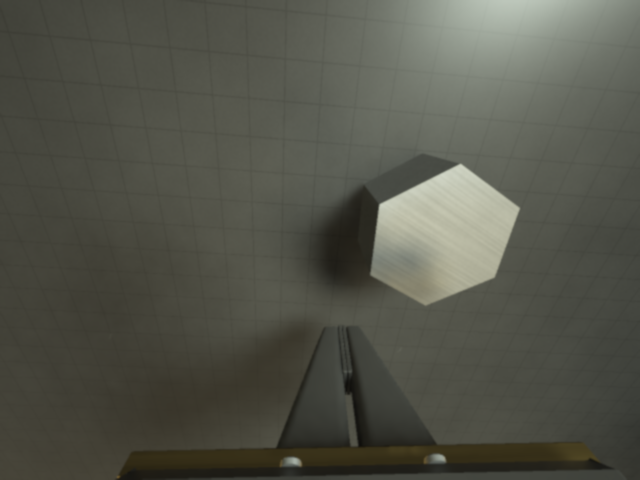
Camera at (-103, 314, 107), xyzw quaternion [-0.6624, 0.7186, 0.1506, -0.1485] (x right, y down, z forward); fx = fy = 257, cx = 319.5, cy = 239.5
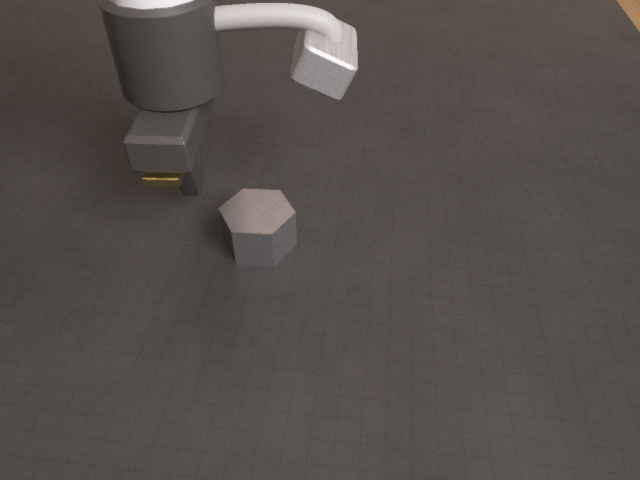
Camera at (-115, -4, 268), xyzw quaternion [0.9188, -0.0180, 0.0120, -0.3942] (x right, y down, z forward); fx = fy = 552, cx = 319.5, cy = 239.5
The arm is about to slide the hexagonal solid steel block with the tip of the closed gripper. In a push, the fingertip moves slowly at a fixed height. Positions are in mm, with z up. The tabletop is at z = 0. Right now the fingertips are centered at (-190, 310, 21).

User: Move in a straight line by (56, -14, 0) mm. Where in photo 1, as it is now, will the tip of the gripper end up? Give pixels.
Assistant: (373, 213)

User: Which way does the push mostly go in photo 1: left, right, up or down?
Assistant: up

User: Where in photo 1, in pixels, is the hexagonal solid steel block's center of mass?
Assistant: (423, 227)

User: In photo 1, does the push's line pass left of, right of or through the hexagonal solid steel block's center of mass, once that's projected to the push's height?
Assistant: Left of it

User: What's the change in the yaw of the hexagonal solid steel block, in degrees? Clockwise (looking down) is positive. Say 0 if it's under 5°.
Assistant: 43
